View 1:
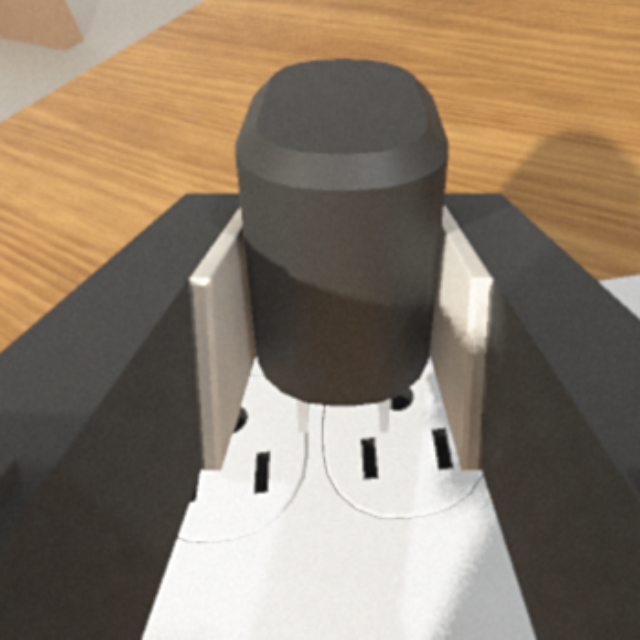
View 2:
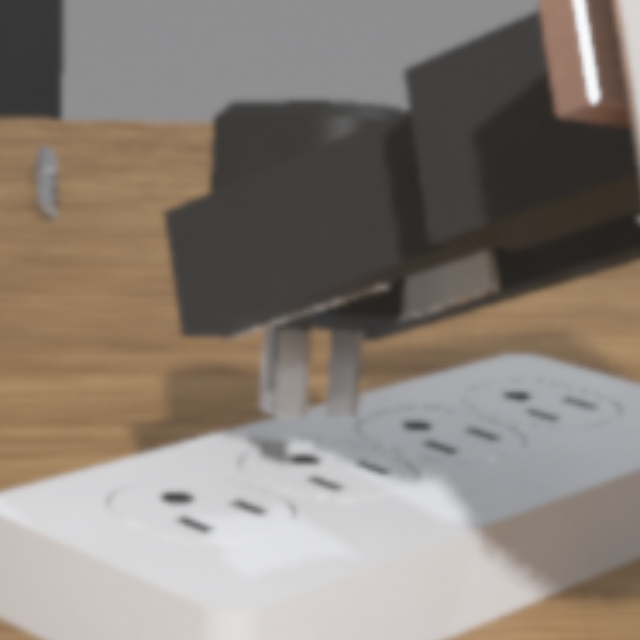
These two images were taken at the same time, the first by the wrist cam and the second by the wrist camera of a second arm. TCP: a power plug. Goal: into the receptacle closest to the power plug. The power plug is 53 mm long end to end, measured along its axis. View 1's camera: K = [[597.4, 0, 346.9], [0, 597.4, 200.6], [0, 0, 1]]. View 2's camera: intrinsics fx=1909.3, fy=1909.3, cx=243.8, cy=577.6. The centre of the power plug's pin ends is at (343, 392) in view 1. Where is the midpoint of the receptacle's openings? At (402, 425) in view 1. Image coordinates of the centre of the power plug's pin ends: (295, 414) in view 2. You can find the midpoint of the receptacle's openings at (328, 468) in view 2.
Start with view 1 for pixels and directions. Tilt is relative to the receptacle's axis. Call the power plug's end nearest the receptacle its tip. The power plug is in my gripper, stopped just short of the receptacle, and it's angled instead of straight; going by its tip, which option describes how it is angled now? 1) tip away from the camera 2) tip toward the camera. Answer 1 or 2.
2

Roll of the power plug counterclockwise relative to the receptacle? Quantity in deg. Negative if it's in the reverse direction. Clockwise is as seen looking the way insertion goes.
-2

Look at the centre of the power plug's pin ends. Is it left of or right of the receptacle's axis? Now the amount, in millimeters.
8.4 mm left

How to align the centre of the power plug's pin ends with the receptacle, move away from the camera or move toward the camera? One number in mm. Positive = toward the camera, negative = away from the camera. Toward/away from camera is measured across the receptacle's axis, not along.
+2.0

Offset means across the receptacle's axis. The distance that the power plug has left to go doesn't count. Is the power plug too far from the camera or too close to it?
Too far from the camera, by 2.0 mm.
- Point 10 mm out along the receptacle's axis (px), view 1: (395, 395)
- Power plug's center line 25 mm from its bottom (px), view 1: (343, 274)
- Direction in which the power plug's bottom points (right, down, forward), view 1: [0.00, 0.86, 0.51]
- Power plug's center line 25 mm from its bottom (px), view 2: (304, 270)
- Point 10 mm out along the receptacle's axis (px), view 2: (331, 415)
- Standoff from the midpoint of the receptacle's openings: 11.6 mm
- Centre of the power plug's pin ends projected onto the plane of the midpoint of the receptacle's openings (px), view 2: (291, 477)
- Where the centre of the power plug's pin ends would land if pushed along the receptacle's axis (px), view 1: (354, 427)

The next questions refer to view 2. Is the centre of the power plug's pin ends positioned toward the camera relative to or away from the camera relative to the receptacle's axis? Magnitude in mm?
5.8 mm toward

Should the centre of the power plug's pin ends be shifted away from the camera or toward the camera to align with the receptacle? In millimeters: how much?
5.8 mm away
